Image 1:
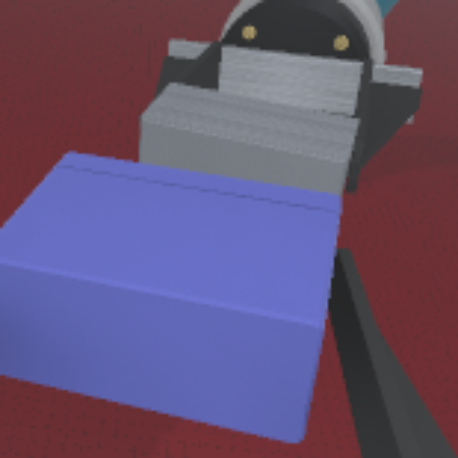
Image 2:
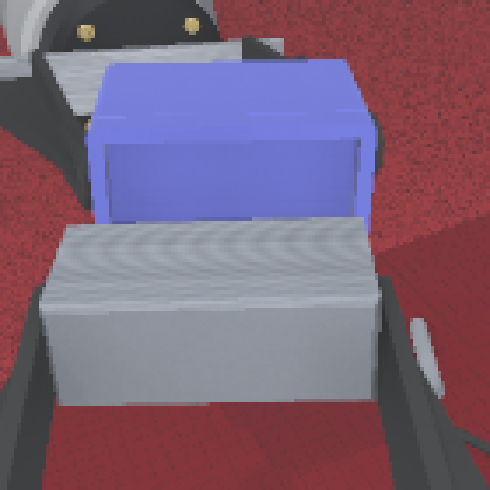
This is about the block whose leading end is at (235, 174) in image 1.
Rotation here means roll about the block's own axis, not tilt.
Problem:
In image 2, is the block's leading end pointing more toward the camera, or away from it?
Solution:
away
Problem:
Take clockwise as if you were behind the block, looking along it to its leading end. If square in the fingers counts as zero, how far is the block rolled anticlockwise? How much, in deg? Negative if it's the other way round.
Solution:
2
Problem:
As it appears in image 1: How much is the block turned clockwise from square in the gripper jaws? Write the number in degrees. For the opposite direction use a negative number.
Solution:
2
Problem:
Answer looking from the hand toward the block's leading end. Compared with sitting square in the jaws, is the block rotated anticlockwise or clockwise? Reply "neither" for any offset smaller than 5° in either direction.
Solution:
neither
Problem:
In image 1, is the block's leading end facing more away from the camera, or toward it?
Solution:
toward
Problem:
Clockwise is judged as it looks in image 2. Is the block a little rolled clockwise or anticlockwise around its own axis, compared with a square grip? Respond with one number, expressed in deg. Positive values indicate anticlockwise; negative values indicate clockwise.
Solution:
2
